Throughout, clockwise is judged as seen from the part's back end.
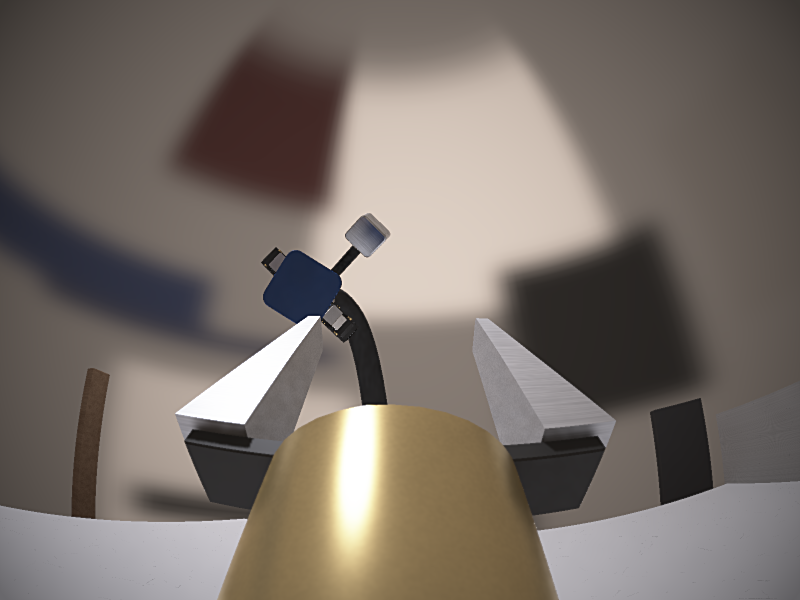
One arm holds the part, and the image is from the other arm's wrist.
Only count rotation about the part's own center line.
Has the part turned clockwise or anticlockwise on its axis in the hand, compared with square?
Clockwise
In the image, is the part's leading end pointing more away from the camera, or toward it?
Toward
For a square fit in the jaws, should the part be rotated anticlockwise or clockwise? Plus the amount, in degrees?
Anticlockwise, 12.2°
